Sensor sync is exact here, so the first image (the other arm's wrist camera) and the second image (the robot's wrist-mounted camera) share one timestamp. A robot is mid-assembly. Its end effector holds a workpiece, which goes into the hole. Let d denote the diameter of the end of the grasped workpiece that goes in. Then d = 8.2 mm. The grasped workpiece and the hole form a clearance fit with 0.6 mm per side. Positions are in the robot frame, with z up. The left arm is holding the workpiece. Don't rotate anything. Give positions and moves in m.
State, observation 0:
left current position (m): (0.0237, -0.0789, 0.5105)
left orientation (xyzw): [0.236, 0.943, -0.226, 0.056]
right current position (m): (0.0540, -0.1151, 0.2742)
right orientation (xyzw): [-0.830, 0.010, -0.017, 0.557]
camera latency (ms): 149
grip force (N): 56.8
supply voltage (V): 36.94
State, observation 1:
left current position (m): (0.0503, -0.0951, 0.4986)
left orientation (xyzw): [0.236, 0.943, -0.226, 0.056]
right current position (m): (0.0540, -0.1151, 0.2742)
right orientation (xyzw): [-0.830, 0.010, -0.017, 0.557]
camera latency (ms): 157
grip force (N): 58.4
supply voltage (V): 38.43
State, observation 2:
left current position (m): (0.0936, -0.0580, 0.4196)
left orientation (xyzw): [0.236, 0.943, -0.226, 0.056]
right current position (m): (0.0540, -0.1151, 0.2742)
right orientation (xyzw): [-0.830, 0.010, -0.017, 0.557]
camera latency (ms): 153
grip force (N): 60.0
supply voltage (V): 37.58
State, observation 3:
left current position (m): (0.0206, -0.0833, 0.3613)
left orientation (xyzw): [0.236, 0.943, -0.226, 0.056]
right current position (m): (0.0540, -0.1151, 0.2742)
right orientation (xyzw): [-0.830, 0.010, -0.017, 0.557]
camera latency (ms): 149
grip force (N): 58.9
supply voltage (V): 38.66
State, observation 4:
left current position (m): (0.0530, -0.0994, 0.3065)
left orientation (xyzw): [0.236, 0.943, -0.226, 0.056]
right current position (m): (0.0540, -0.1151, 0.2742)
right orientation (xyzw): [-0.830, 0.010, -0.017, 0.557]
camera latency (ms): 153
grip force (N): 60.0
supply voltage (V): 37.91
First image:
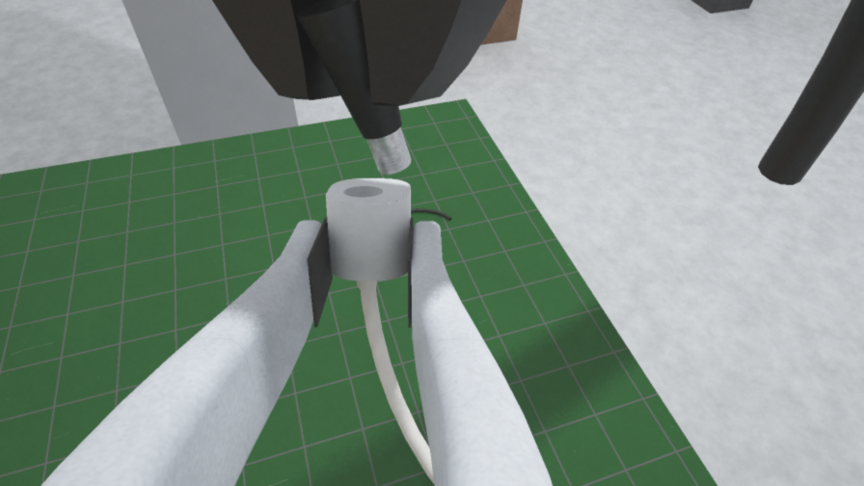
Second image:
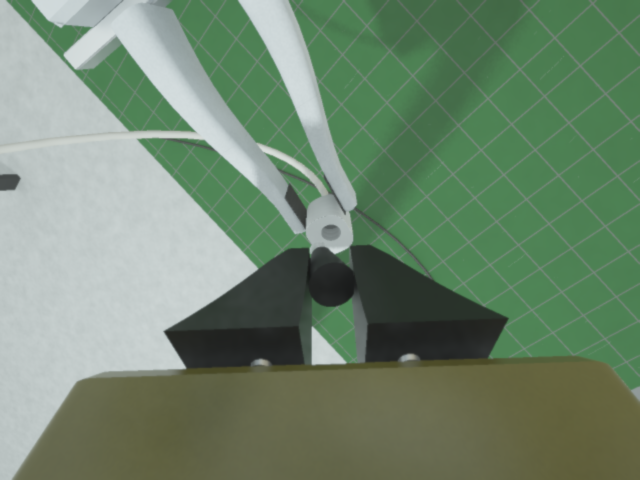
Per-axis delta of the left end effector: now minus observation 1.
(0.0027, -0.0043, -0.1921)
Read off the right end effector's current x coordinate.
0.0540
